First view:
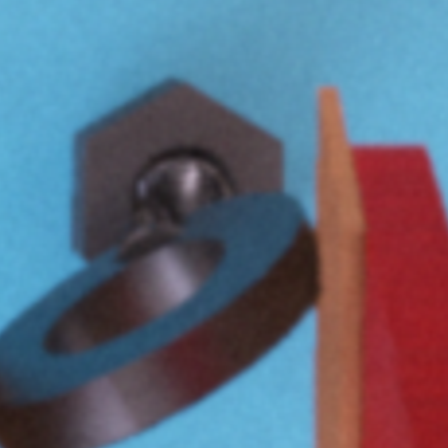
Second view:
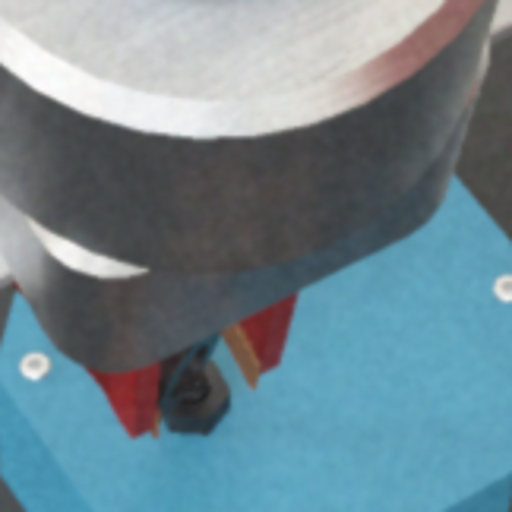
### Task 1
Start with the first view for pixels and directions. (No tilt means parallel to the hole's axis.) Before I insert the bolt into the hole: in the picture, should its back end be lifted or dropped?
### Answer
Lifted
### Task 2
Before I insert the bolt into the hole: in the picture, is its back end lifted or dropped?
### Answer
Dropped
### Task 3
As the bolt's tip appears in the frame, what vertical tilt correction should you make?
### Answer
Tip tilted down
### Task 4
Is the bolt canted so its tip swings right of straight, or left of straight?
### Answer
Right
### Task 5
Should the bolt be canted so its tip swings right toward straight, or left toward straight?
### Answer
Left
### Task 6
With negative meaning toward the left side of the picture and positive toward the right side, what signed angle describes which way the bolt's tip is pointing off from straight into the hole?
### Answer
+15°
